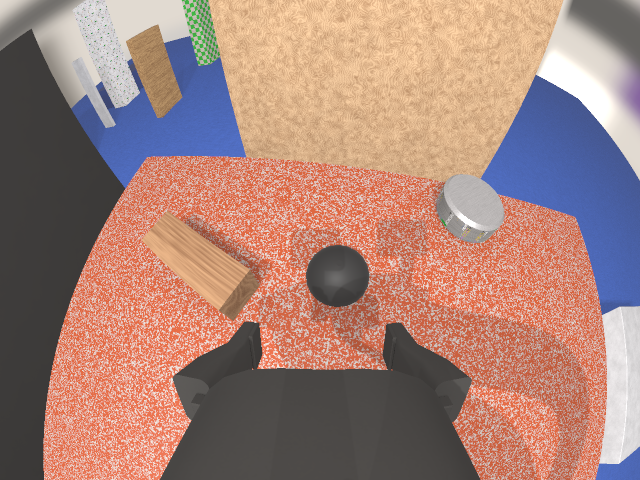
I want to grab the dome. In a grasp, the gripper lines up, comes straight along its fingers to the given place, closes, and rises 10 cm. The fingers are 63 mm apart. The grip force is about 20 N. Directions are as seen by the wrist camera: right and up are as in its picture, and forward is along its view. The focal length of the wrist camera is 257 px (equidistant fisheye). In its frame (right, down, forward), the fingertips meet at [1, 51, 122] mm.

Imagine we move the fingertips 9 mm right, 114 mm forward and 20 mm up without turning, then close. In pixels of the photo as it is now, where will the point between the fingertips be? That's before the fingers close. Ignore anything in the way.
[330, 273]

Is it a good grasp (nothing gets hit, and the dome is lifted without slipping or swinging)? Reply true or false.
false

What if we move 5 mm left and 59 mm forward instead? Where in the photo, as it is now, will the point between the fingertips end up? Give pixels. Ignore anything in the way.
[315, 310]

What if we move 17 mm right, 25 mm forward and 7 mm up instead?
[351, 314]
